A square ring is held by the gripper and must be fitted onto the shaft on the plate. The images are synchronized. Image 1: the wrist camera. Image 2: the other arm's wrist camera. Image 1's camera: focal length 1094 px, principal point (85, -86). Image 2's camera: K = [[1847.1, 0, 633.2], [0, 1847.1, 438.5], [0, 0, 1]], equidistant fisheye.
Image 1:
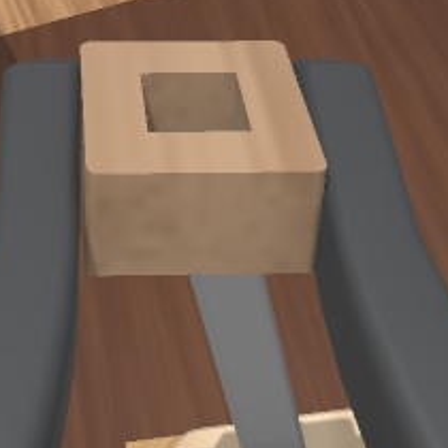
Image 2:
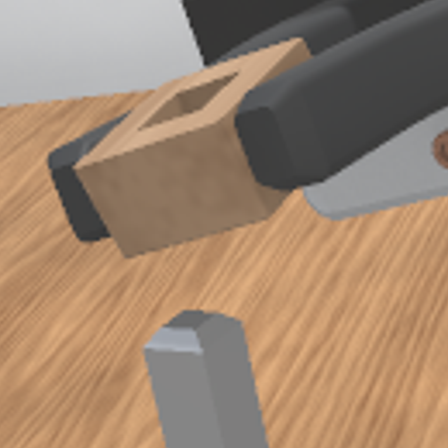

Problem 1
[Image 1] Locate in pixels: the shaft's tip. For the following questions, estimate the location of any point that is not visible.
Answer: (202, 175)
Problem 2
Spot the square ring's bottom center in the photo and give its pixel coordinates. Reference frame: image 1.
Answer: (187, 200)
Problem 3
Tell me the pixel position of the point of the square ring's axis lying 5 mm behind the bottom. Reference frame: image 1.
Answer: (190, 148)
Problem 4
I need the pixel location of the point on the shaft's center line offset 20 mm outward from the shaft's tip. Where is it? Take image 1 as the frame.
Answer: (156, 3)
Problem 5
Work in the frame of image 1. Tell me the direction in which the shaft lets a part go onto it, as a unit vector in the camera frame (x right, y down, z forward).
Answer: [0.24, 0.81, 0.54]
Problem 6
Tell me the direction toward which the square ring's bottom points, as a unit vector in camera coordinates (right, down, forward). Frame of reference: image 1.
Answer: [-0.01, 0.90, 0.43]
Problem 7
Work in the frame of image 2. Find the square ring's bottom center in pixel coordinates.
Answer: (236, 193)
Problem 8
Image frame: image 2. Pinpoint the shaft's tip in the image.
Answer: (189, 319)
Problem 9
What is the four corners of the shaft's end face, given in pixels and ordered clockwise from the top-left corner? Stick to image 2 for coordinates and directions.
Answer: (160, 327), (183, 309), (217, 312), (194, 330)
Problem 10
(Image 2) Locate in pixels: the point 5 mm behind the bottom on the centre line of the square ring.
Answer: (210, 144)
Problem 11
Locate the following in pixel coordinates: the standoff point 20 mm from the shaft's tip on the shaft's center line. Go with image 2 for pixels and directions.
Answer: (142, 96)
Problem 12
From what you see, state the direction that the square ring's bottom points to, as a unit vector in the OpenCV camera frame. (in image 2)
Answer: [0.37, 0.80, 0.48]
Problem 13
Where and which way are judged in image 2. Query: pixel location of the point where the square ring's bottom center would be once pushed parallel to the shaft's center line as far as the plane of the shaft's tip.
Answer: (252, 274)
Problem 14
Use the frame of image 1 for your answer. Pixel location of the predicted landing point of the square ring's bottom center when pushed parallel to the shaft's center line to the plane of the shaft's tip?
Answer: (204, 263)
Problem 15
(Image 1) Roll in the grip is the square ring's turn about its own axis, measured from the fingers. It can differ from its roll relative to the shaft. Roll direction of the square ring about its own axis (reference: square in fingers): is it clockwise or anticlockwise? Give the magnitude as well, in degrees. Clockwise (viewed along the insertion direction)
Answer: 2° anticlockwise
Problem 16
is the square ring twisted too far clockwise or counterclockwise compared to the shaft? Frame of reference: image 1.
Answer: counterclockwise
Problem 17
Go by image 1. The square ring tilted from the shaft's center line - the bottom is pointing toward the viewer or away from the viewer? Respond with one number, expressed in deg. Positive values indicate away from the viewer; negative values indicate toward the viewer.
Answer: -6
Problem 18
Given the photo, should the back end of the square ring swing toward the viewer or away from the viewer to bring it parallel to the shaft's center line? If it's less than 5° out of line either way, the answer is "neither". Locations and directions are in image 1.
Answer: Toward
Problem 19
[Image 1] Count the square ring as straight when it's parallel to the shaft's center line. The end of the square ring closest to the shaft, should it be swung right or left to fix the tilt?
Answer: It should be swung right.
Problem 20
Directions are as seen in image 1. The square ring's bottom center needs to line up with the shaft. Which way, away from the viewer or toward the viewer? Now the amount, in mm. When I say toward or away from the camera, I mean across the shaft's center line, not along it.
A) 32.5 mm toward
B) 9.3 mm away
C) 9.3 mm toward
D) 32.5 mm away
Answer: B
